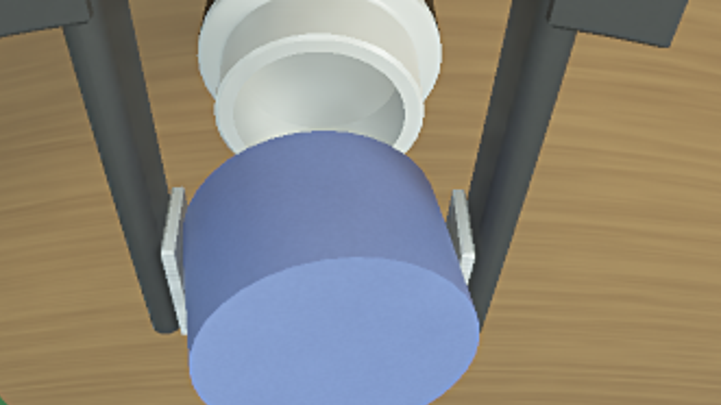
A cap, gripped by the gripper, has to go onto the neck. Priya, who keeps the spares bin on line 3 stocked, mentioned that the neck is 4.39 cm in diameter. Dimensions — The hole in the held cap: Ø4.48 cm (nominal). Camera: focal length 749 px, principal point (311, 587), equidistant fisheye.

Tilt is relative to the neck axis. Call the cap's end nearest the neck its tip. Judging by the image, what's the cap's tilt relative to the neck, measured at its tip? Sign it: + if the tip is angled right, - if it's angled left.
-8°
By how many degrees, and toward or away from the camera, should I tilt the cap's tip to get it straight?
6 degrees, toward the camera.
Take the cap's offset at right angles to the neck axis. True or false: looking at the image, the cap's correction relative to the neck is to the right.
True
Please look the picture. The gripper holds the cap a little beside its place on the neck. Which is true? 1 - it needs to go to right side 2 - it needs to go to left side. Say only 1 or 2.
1
